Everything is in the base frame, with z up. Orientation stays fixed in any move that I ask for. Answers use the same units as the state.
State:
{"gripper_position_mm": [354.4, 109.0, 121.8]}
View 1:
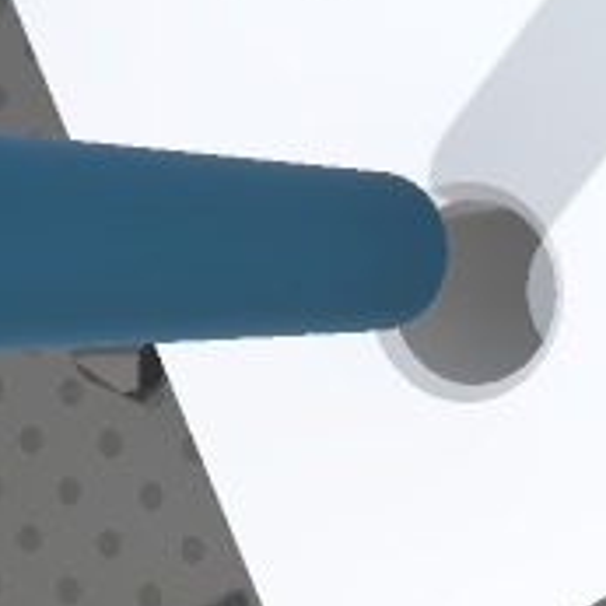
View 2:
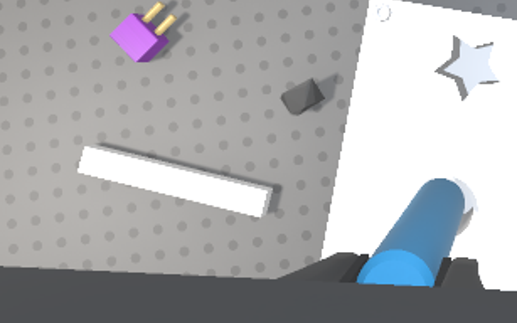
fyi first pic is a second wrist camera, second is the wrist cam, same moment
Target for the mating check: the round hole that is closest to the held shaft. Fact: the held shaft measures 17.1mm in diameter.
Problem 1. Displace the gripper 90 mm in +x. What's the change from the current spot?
[90.0, 0.0, 0.0]
